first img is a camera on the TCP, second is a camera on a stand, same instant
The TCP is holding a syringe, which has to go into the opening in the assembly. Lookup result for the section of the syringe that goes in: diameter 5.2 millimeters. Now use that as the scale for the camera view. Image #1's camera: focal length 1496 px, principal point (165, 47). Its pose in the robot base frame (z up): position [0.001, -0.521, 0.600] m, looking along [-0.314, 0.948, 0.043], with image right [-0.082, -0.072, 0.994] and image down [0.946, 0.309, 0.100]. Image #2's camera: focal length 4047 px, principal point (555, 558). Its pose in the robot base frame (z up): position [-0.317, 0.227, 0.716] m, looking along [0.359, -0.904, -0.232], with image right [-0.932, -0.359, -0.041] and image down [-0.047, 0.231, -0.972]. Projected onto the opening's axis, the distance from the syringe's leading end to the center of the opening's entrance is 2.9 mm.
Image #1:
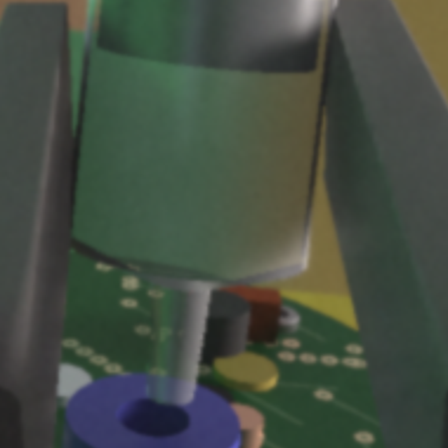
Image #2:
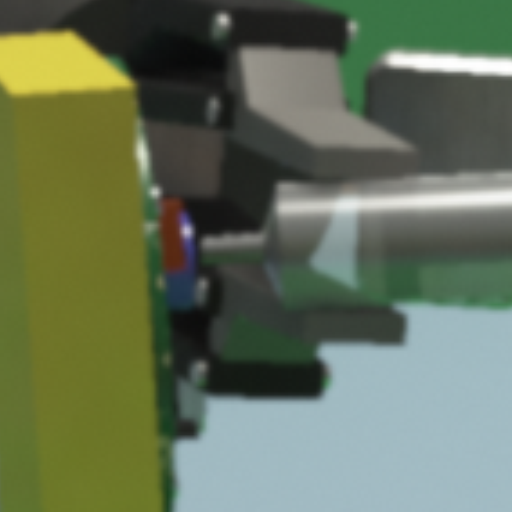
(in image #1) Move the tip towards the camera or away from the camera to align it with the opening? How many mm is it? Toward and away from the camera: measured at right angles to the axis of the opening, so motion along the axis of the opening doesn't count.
Away, 1.1 mm
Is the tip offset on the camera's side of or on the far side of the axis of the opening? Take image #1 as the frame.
Camera's side
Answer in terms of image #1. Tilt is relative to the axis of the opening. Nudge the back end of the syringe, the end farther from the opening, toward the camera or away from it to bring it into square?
Toward the camera
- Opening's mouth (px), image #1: (153, 417)
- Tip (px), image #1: (169, 396)
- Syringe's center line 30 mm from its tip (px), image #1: (205, 64)
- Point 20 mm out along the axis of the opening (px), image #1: (177, 213)
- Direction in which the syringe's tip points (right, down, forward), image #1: [-0.11, 0.99, 0.09]
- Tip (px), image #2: (202, 251)
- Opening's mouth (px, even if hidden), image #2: (187, 260)
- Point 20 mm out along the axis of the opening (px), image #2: (303, 251)
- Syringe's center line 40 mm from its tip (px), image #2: (437, 240)
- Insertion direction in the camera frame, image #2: [-0.97, 0.09, -0.21]
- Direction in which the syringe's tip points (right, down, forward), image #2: [-1.00, 0.05, -0.03]
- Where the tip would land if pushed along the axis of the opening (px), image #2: (185, 252)
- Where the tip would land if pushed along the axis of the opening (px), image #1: (165, 425)
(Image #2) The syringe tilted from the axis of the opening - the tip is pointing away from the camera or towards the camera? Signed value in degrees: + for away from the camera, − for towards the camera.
11
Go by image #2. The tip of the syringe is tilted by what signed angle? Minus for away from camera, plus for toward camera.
-11°
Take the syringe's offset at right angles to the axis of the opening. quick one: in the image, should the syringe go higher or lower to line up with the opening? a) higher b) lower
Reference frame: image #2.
b
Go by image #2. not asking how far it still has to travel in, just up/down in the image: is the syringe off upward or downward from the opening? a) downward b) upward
b
